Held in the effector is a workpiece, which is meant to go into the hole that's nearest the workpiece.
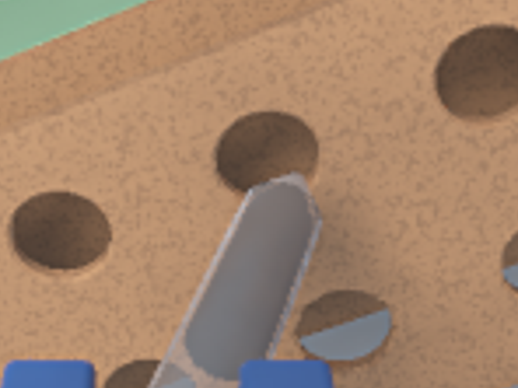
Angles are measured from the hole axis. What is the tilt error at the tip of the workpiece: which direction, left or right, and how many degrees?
Right, 17.7°

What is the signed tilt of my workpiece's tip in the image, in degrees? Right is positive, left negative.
17.7°

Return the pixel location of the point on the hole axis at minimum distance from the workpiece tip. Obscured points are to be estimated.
(275, 198)

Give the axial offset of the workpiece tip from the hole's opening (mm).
9.0

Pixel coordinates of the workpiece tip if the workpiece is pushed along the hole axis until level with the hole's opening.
(288, 144)

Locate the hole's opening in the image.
(268, 160)

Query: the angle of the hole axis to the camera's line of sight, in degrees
28.8

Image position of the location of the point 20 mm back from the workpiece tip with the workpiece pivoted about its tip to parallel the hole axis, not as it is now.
(318, 284)

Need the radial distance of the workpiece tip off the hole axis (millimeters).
3.1
